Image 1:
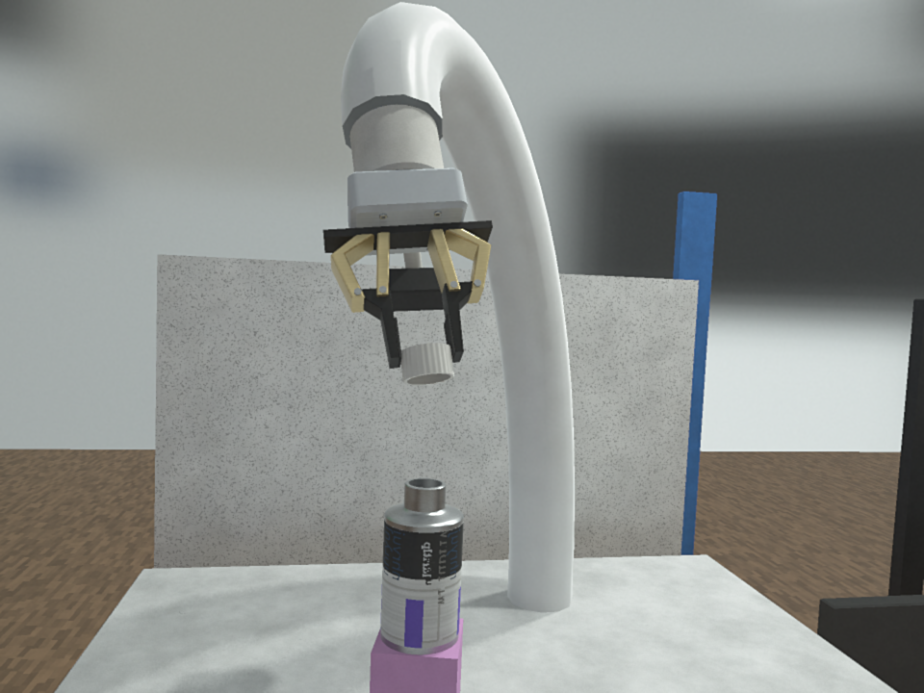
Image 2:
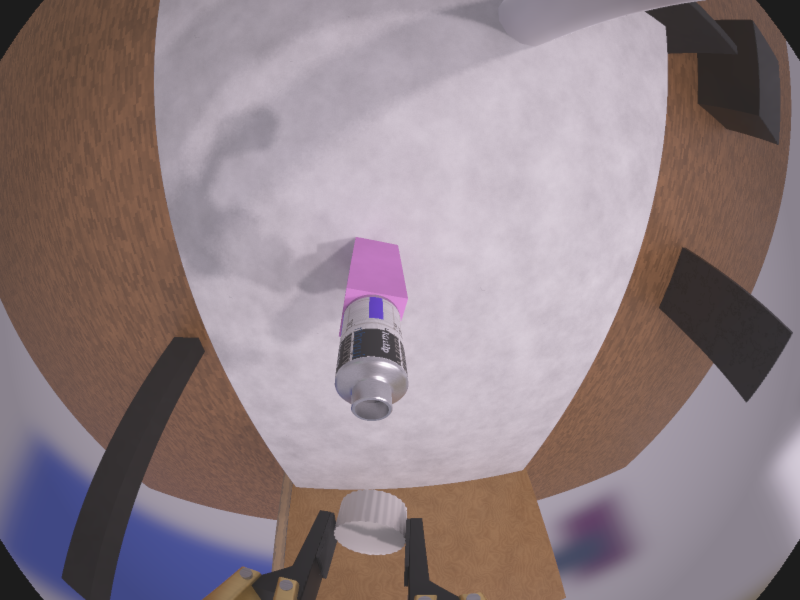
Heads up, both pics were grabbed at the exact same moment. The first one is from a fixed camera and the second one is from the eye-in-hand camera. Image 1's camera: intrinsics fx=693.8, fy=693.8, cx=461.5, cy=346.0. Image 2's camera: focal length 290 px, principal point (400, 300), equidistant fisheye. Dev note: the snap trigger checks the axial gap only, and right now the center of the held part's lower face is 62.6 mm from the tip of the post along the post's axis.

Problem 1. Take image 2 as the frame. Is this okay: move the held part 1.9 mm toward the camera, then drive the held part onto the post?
No. That move goes the wrong way. Tilt the held part's rear end 8° right and 20° away from the camera, pivoting on its leading end. Move the held part 1.9 mm away from the camera. Then push it straight on.
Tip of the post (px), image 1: (425, 483)
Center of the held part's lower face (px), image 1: (428, 379)
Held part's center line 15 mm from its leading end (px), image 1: (425, 355)
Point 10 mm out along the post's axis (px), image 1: (426, 466)
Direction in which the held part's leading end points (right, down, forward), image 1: [0.13, 0.96, -0.25]
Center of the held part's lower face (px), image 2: (373, 509)
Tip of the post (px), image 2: (371, 410)
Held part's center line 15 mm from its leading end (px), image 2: (370, 534)
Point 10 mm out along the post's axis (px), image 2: (372, 423)
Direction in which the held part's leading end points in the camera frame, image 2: [0.04, -0.21, 0.98]
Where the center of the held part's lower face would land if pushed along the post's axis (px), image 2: (371, 408)
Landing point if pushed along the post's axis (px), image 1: (425, 482)

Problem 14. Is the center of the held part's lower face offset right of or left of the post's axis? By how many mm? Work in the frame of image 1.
Left, 0.3 mm

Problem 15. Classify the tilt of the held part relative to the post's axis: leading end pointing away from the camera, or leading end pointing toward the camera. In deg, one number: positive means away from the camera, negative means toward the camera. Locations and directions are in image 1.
-19

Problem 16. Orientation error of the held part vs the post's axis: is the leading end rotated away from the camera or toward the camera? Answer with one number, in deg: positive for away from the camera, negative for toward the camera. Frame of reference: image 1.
-19

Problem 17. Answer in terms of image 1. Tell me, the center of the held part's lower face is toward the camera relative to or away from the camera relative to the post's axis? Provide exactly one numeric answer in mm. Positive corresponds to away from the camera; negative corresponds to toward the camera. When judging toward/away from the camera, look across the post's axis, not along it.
1.9
